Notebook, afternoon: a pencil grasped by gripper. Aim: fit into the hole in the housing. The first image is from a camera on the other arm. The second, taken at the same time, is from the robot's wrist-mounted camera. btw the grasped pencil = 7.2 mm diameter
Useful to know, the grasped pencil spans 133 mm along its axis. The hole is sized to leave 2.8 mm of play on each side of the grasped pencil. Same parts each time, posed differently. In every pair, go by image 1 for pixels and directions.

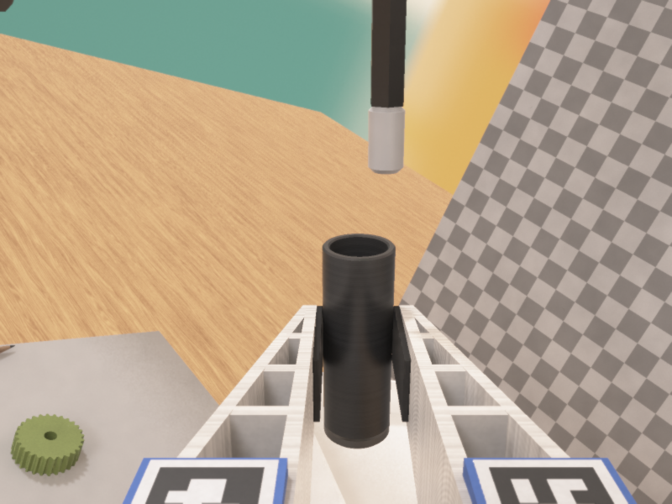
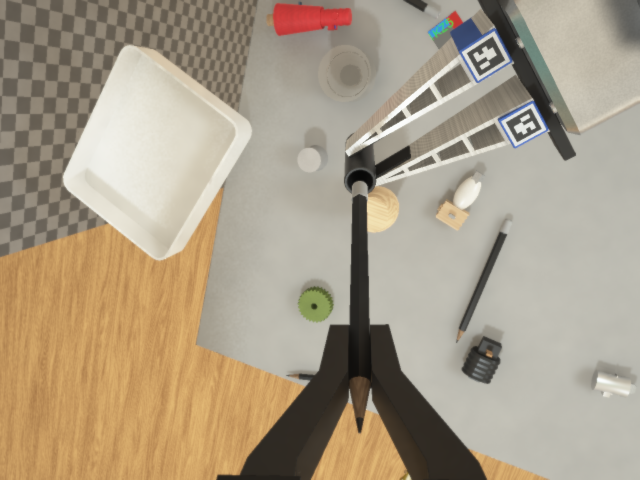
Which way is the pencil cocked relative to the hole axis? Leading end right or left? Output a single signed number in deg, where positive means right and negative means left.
0

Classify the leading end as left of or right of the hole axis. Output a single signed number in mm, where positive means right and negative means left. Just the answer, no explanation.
5
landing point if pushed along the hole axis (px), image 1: [383, 250]

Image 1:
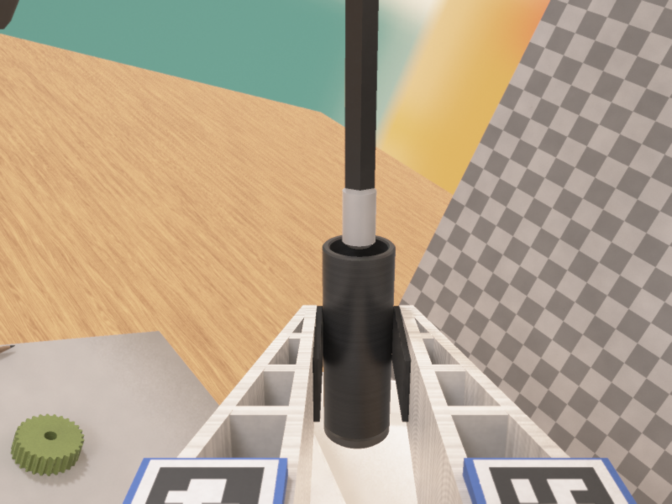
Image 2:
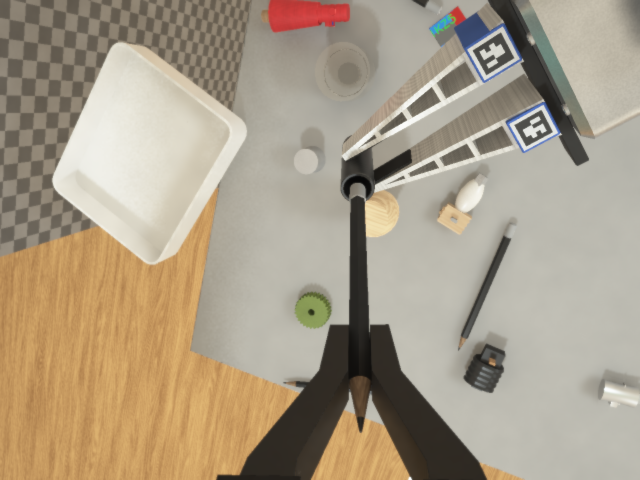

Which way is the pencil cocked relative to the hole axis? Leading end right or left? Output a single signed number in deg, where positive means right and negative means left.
0

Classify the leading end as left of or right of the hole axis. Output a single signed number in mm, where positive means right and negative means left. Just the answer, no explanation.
0
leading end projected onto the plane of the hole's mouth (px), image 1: [358, 245]

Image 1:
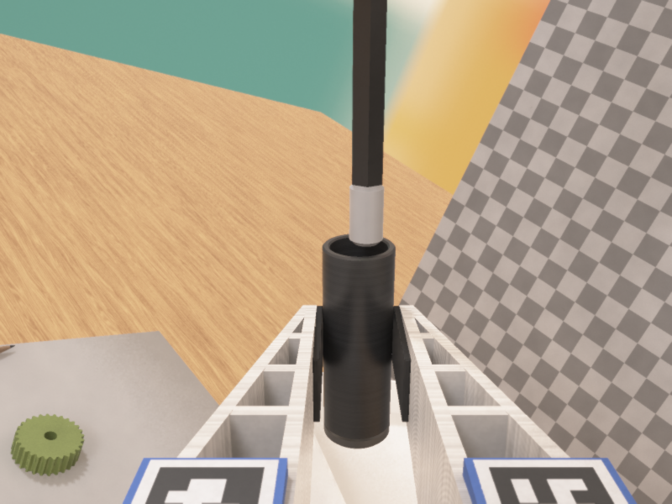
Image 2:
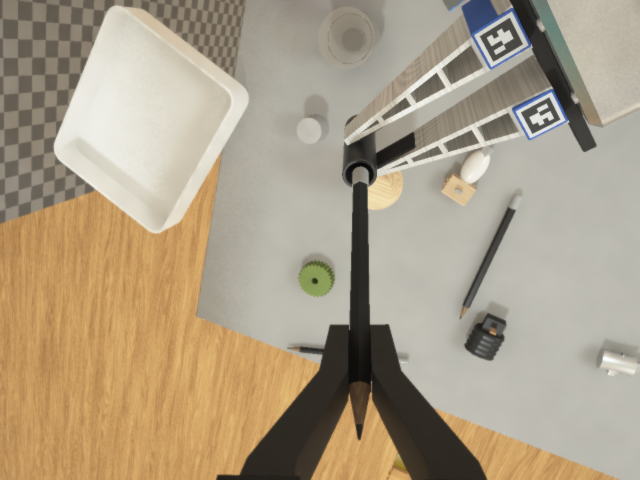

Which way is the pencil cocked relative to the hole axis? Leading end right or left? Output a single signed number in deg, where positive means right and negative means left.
0

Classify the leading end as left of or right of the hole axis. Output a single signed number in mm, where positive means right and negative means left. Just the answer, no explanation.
2
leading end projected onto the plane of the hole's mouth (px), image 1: [365, 247]

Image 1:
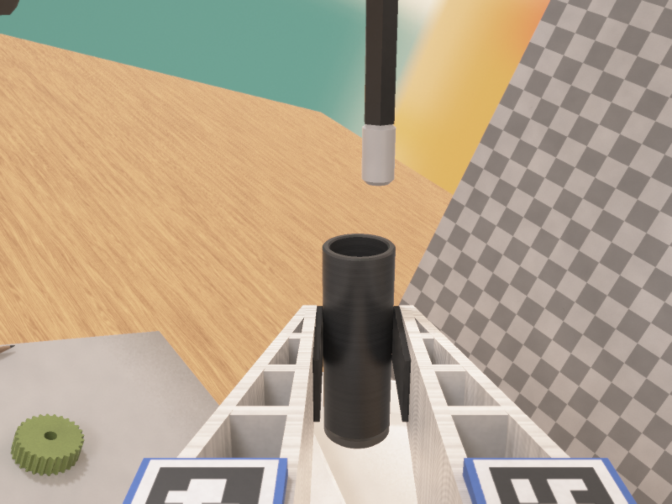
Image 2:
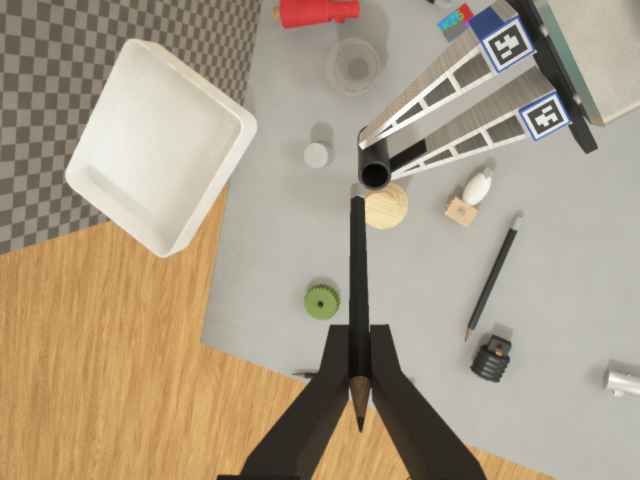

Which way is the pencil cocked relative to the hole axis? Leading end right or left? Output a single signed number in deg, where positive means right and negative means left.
0

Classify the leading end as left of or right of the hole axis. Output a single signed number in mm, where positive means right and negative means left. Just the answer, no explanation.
4
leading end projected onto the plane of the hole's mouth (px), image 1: [376, 234]
